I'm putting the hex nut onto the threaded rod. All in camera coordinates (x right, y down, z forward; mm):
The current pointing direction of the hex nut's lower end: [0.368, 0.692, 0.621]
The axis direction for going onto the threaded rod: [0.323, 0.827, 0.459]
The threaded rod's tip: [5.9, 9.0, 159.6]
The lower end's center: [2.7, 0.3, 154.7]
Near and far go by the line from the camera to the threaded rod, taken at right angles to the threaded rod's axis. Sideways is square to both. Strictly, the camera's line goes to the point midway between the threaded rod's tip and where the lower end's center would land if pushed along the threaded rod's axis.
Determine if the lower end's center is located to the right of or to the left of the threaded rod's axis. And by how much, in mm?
0.3 mm right
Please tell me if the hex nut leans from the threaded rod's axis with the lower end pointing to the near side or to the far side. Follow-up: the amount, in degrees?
11 deg to the far side
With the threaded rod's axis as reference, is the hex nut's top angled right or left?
Left
